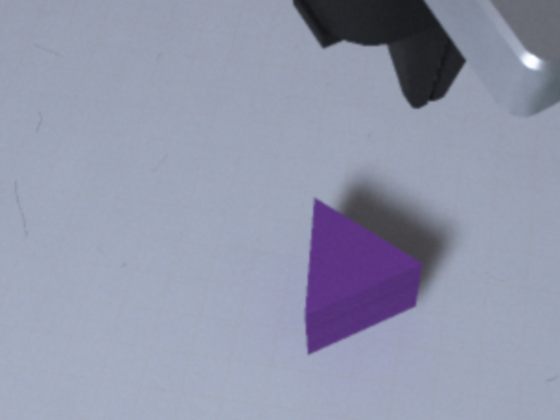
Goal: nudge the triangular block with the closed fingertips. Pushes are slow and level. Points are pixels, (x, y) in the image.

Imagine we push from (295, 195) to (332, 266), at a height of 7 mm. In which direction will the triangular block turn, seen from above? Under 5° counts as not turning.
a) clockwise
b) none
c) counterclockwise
b
